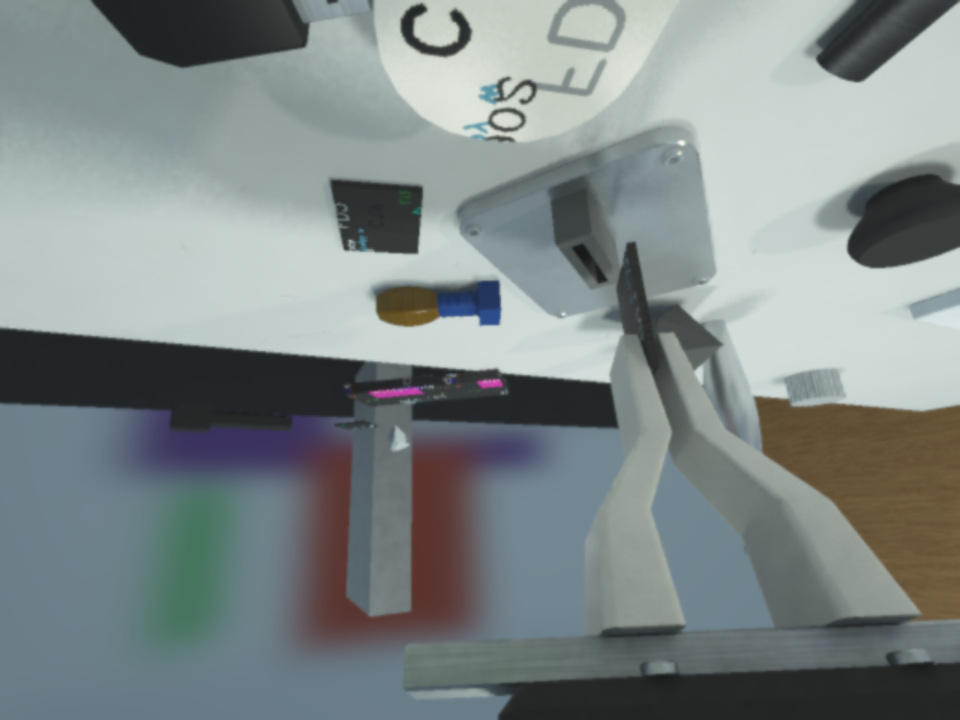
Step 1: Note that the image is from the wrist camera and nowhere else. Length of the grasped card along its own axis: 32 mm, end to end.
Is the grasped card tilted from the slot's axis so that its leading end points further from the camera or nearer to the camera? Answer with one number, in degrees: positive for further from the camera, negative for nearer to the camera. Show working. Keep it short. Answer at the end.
Leading end at [624, 266]
10 mm back along its center line: [631, 300]
If it were straight, that would be at [630, 301]
The difference has a component of 0.2 px nearer to the camera
At about 1.54 px/mm, that's 0.2 / 1.54 = 0.1 mm
Its rear end leans asin(0.1 / 10) = 1° that way, so its leading end points further from the camera
Answer: 1
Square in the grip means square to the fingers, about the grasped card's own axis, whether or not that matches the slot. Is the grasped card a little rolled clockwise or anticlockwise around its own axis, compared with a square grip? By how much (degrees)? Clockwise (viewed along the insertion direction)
9 deg anticlockwise
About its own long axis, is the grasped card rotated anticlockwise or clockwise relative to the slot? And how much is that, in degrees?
20 deg clockwise
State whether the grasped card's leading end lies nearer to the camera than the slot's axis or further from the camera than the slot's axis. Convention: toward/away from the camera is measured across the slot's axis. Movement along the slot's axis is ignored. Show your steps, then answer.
Leading end at [624, 266], slot at [591, 265]
Gap along the axis ≈ 5.5 mm
Pushed straight in, it lands at [621, 248]
Its miss has a component of 10.7 px nearer to the camera
Scale that way ≈ 1.76 px/mm
Offset = 10.7 / 1.76 = 6.1 mm
Answer: Nearer
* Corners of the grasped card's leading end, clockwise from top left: [626, 242], [635, 241], [623, 287], [615, 288]
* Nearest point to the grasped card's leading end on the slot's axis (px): [593, 282]
